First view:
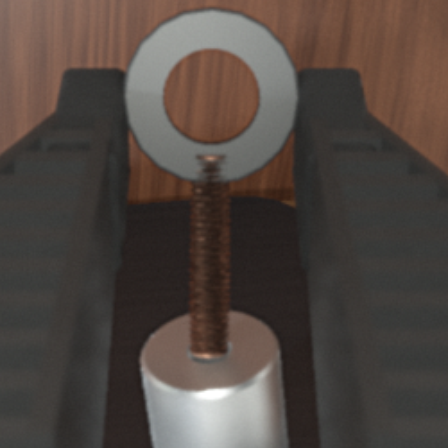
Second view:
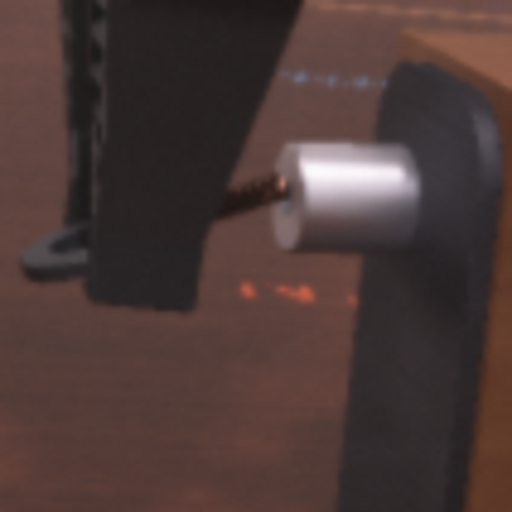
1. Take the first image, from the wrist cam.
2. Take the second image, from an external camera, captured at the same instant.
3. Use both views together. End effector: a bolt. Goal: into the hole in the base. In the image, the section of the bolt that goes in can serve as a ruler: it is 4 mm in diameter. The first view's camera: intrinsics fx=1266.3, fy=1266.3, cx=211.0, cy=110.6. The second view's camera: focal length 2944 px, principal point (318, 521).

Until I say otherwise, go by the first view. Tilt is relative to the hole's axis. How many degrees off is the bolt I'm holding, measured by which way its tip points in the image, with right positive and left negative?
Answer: -7°
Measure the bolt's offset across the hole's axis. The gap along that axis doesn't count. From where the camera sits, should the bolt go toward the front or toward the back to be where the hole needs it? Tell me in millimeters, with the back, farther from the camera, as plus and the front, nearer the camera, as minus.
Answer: +1.5 mm
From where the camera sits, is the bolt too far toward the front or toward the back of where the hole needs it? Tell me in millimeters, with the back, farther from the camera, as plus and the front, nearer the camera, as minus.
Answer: -1.5 mm
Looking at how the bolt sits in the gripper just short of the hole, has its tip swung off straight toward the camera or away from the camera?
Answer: Its tip has swung 21° toward the camera.
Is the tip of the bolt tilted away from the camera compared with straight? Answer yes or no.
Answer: no
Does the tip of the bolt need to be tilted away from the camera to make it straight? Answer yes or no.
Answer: yes
